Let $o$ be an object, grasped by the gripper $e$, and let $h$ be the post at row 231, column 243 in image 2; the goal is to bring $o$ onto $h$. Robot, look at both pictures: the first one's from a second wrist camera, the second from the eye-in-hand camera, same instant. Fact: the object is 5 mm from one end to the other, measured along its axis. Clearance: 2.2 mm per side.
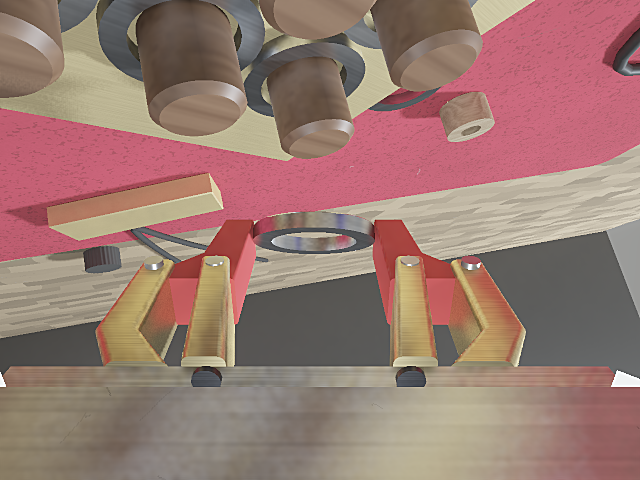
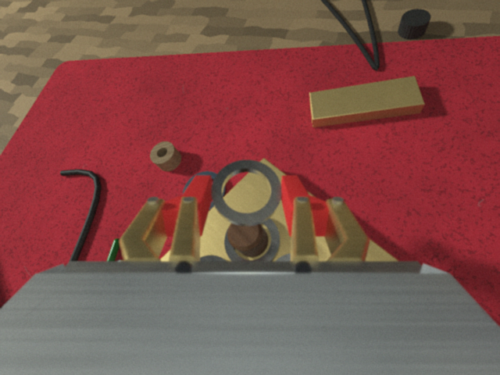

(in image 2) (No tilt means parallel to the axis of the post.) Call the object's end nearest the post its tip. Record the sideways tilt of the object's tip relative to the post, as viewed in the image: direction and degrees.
Left, 13°
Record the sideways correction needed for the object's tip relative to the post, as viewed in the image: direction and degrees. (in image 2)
Right, 13°
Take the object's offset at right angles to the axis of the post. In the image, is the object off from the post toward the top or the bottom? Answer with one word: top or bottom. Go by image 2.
top
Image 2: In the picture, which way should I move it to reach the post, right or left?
left
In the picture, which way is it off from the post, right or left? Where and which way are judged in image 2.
right
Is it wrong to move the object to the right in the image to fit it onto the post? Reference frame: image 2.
Yes
